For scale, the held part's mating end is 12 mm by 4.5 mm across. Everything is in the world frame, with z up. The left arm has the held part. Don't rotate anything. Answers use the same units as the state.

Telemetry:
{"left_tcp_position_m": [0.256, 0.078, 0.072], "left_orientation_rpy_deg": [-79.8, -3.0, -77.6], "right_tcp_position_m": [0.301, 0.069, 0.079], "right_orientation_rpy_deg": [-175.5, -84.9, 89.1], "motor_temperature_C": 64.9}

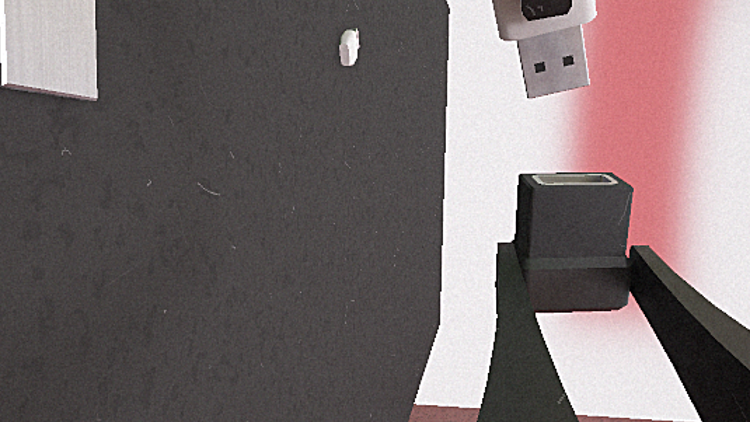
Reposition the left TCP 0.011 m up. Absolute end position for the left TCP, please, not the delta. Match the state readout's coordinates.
[0.256, 0.078, 0.083]
